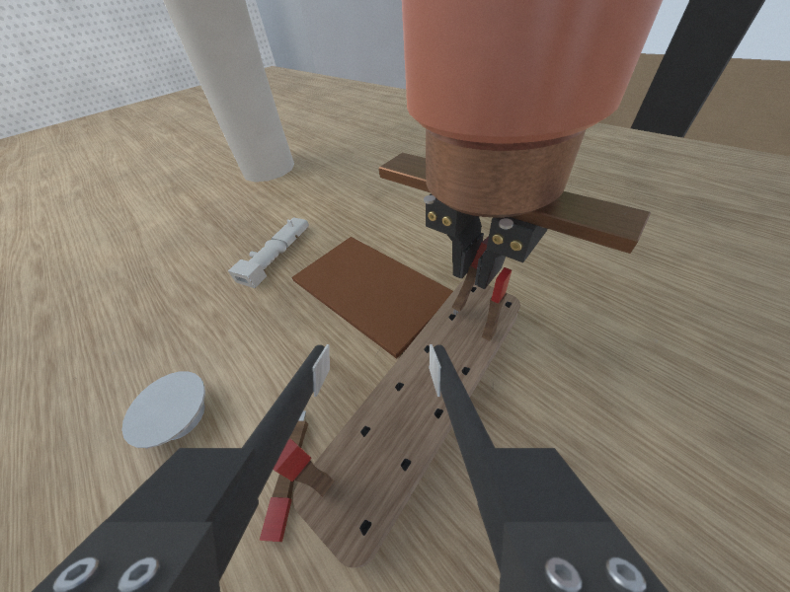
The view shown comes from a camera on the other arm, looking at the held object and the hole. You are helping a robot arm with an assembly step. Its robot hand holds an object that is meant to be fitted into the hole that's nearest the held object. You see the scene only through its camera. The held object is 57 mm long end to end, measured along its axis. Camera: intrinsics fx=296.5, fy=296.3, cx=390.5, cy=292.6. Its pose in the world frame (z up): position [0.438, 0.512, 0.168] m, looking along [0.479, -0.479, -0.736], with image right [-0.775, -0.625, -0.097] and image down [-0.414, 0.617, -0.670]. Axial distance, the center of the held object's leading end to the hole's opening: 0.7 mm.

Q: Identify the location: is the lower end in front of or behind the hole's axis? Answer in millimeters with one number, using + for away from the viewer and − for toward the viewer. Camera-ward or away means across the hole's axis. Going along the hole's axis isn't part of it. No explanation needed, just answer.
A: +3
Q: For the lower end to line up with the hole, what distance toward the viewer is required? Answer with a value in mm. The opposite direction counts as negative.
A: +3
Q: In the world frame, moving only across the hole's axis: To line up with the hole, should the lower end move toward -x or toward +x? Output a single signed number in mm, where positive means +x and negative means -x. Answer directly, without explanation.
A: 0
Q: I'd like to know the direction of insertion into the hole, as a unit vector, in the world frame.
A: [0.00, 0.00, -1.00]
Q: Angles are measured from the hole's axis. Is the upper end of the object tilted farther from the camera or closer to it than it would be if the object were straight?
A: farther
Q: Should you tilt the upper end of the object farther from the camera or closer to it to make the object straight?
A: closer
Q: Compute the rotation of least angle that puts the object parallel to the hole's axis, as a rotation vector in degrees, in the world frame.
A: [-10, 9, 0]
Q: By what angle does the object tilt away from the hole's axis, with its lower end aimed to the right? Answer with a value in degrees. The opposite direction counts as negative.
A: -13
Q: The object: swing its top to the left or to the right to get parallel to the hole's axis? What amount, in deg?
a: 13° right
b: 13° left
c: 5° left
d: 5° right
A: b
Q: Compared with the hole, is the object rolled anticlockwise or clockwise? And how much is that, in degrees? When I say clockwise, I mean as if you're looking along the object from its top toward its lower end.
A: Can't tell exactly from this view: somewhere between 17° clockwise and 25° anticlockwise. I'd look again from closer, or from another side.
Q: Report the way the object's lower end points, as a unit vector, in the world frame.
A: [0.16, 0.18, -0.97]
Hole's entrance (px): [452, 316]
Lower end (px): [455, 312]
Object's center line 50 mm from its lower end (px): [483, 251]
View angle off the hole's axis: 38°
